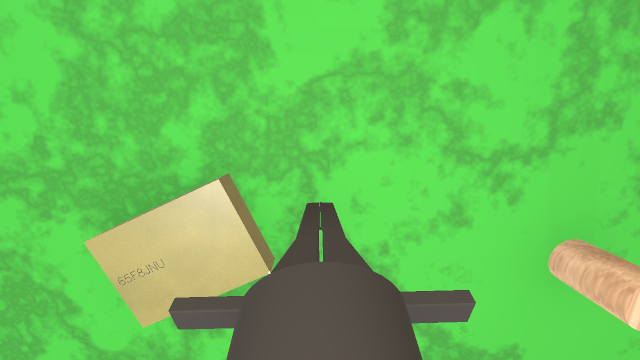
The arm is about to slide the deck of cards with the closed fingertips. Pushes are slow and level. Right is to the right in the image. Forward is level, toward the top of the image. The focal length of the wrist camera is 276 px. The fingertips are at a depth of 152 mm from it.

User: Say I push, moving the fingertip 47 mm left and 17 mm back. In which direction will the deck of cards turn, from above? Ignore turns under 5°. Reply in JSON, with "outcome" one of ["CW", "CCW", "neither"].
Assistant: {"outcome": "neither"}
